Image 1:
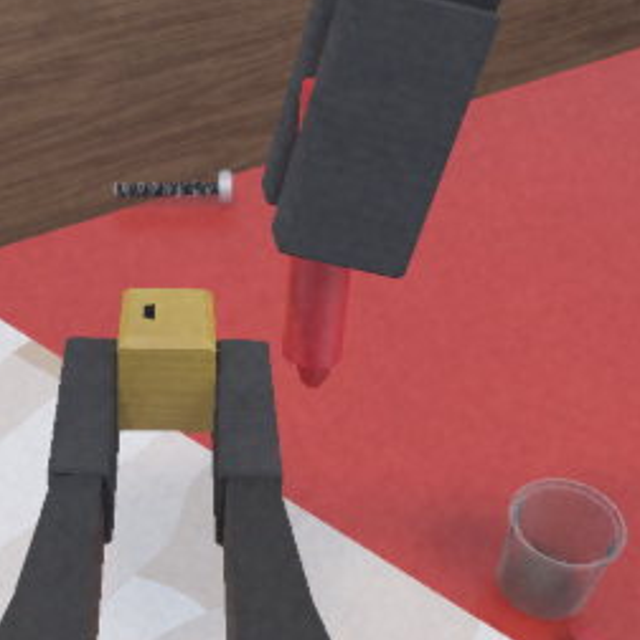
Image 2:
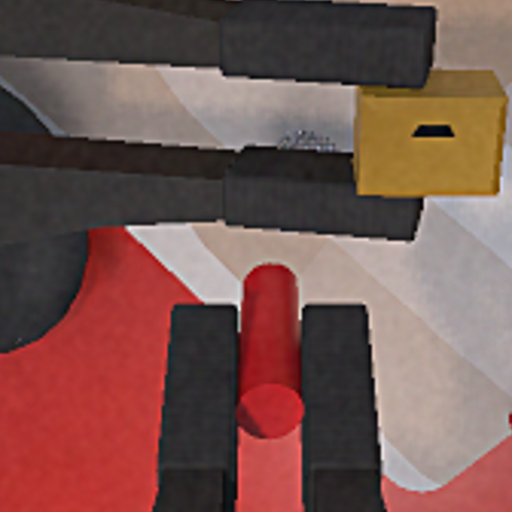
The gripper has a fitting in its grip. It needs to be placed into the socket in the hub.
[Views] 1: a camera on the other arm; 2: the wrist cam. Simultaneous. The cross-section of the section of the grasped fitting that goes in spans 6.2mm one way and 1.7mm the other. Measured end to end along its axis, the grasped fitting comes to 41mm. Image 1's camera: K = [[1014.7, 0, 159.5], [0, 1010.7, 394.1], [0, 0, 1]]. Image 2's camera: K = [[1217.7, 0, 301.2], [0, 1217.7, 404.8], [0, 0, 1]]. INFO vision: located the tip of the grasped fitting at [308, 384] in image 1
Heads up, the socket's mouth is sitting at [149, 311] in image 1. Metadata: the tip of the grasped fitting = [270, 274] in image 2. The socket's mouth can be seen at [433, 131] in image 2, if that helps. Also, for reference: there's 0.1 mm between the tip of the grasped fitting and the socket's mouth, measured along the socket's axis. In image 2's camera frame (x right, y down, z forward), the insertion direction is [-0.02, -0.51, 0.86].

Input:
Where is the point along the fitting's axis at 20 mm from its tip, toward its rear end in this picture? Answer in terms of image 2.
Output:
[269, 334]

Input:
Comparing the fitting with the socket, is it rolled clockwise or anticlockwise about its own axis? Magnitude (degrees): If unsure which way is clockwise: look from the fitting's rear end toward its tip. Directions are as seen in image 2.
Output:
30.6 deg anticlockwise

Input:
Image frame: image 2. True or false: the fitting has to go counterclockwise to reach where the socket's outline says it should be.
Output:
False.

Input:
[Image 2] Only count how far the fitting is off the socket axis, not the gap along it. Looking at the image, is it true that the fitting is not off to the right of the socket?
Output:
Yes

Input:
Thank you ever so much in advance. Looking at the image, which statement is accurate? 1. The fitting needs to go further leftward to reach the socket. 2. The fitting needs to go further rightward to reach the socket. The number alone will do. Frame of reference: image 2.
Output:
2

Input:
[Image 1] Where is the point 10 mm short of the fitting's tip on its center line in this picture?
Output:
[314, 319]

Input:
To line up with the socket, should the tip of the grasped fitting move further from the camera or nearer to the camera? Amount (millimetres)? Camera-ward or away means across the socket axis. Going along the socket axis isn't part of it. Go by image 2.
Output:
18.2 mm nearer

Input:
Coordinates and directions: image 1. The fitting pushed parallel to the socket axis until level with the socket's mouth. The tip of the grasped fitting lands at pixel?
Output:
[308, 385]

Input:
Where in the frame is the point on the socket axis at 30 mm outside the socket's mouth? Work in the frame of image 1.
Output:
[150, 122]

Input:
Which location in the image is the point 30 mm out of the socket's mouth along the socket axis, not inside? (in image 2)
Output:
[462, 208]

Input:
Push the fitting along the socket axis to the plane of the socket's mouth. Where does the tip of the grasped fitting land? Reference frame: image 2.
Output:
[270, 274]
